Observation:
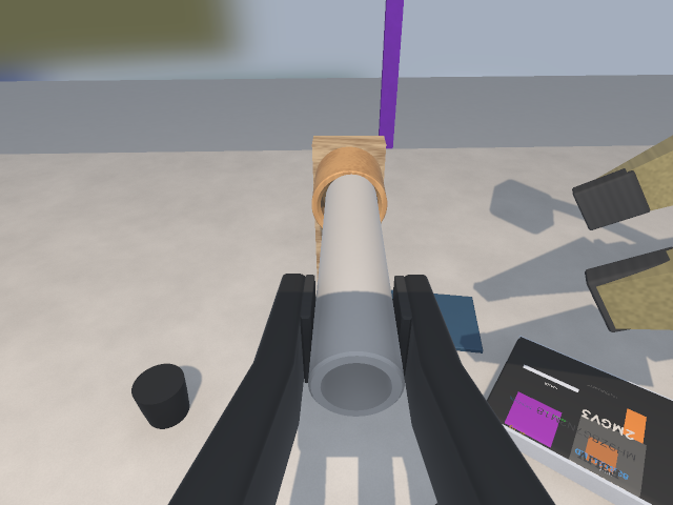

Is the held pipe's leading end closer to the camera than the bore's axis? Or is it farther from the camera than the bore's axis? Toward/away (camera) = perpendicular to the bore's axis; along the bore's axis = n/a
Closer
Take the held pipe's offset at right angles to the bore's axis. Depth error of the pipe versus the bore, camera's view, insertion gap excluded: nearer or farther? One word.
nearer
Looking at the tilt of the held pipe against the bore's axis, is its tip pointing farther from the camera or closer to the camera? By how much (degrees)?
Farther, 1°
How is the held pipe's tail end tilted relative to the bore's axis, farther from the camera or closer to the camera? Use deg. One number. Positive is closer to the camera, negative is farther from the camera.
1
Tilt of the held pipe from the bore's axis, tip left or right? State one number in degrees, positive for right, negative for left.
0
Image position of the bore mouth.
x=349, y=206
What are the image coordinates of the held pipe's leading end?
x=351, y=198
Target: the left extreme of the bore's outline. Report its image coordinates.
x=320, y=207
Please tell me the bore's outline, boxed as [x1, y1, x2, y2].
[320, 180, 378, 231]
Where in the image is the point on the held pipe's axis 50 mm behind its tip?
x=353, y=277
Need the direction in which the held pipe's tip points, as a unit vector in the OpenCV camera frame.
[0.02, -0.54, 0.84]
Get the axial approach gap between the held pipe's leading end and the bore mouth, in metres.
0.0010 m
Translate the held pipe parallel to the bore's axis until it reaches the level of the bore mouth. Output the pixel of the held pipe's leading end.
x=351, y=197
